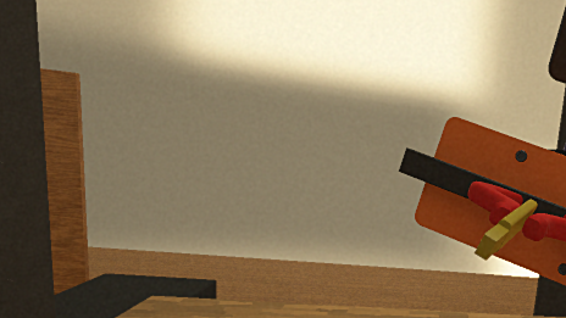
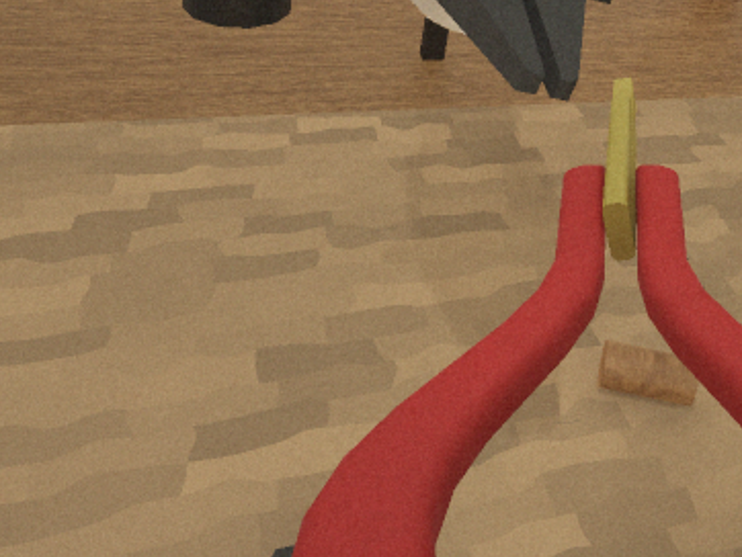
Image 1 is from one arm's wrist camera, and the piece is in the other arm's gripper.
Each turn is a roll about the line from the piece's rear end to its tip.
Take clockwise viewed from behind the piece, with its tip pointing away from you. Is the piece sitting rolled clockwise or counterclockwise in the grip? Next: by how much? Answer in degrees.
counterclockwise, 9.6°
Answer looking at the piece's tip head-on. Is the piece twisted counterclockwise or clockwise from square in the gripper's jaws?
clockwise
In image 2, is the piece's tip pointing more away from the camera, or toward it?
away
